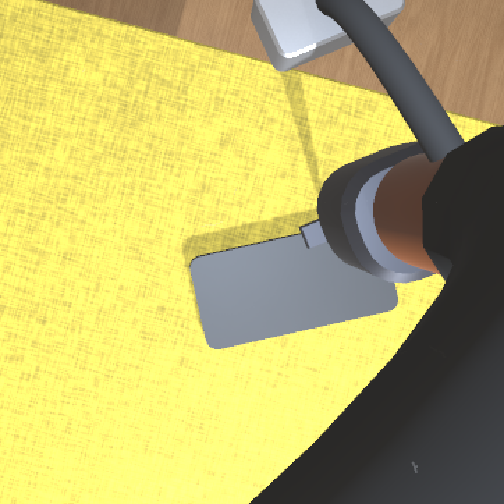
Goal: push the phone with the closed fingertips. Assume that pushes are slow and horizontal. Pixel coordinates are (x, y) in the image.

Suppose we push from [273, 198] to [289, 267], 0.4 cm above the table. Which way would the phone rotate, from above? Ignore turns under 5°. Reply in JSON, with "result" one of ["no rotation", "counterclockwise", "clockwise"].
{"result": "no rotation"}
